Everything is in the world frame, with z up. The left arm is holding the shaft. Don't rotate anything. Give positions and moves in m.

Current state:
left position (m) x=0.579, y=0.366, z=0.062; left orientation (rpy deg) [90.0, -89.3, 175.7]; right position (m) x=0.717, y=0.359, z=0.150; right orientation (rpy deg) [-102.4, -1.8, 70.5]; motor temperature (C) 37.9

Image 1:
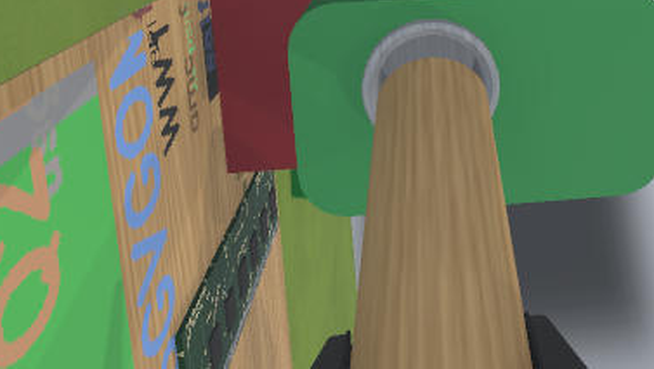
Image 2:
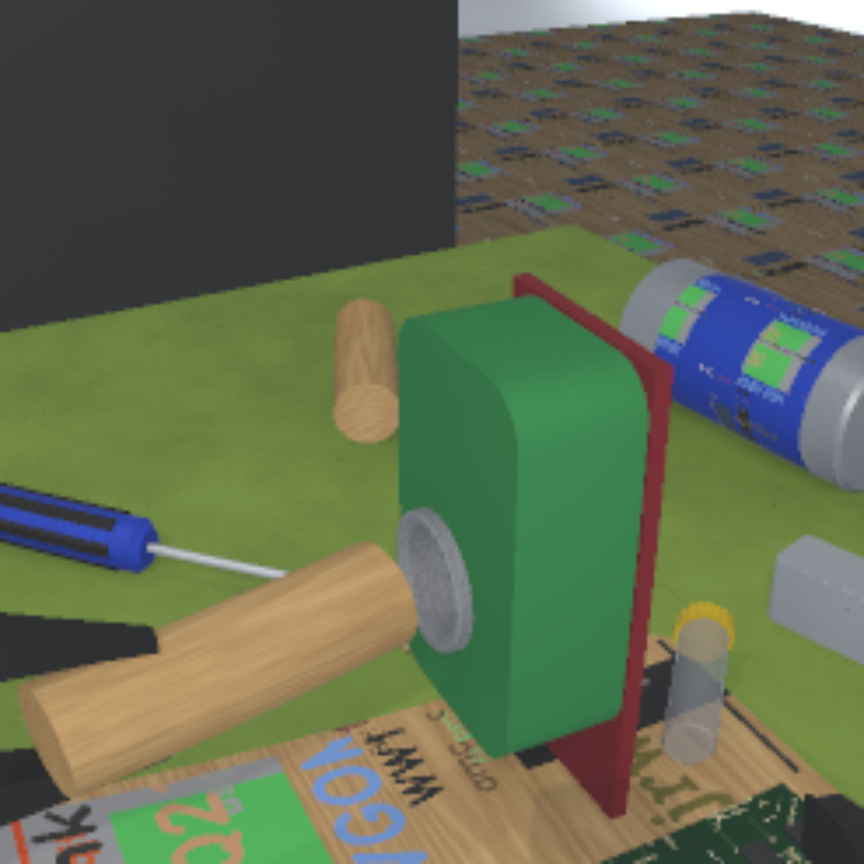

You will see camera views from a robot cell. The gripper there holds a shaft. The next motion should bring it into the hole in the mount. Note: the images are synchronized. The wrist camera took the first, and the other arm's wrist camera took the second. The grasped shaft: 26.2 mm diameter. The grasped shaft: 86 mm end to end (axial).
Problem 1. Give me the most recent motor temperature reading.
37.9 C
